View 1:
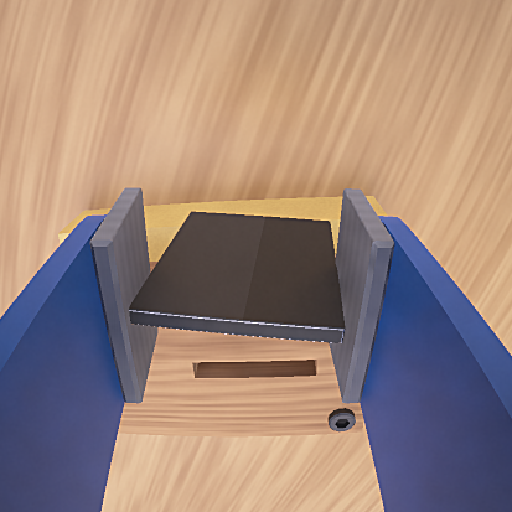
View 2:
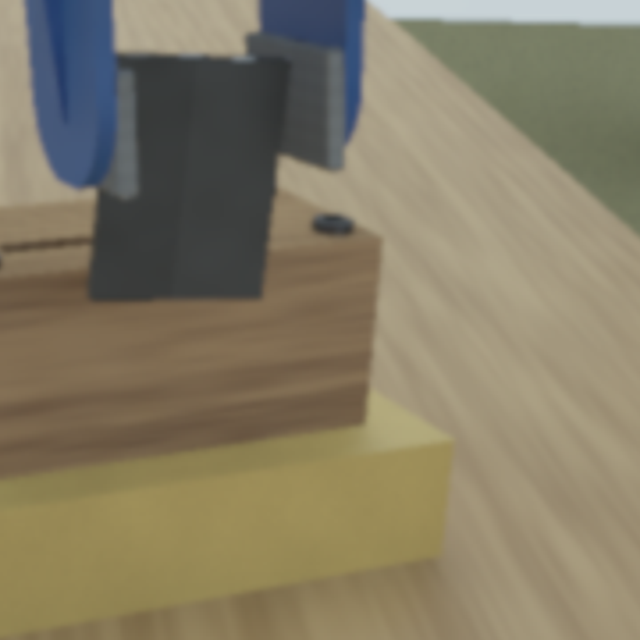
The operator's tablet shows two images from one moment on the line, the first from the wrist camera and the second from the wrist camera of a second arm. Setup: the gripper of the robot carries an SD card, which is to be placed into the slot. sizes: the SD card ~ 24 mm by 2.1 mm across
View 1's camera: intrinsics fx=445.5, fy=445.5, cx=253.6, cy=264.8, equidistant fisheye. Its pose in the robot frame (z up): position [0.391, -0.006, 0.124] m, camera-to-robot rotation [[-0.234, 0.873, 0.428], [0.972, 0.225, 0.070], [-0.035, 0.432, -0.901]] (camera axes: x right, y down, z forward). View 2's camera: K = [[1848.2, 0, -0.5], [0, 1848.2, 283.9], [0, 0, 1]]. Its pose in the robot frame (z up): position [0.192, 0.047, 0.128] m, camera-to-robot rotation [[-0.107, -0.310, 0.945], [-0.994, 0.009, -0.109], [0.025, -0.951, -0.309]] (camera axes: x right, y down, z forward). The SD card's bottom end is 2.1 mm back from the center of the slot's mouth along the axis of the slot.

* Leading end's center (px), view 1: (259, 221)
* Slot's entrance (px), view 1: (254, 369)
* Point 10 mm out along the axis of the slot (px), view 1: (252, 401)
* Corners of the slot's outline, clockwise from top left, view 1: (192, 362), (316, 359), (316, 375), (194, 378)
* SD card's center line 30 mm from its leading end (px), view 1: (235, 317)
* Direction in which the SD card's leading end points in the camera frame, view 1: [0.10, -0.45, 0.89]
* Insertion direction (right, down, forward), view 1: [0.04, -0.43, 0.90]
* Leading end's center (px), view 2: (175, 299)
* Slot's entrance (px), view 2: (82, 241)
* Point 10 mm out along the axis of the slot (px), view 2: (85, 175)
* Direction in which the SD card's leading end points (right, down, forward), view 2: [-0.08, 0.96, 0.27]
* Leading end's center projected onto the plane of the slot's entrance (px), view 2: (174, 314)
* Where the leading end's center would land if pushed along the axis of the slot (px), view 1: (260, 217)
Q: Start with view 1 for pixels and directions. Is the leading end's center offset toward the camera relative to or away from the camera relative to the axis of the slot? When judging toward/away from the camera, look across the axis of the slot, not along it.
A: Toward
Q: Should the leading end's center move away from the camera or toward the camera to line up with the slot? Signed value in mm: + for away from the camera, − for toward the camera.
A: 34.0
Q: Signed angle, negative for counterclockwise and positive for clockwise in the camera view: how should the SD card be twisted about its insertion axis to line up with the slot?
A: -5°
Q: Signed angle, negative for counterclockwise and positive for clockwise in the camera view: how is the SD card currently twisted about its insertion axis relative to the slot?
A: 5°
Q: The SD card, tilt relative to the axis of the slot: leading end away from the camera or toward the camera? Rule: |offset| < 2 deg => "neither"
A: neither
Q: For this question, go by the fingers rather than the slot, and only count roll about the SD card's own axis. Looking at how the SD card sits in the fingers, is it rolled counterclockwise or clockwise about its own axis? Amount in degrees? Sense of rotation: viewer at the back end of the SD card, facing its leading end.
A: Clockwise, 1 deg
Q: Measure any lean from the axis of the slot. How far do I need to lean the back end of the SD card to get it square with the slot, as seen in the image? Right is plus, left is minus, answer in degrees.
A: 4°
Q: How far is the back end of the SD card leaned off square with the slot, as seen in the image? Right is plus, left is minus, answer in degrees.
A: -4°
